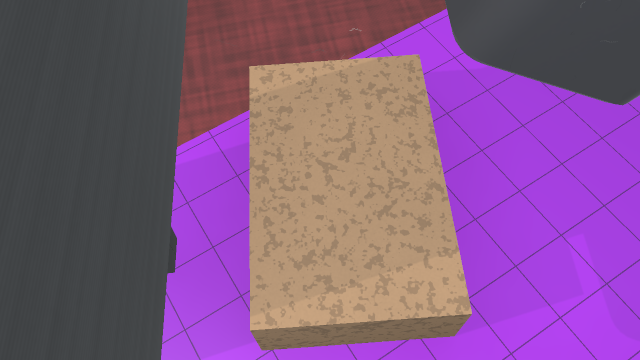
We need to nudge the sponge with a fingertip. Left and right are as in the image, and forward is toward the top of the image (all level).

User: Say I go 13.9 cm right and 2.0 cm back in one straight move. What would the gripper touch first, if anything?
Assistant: The sponge
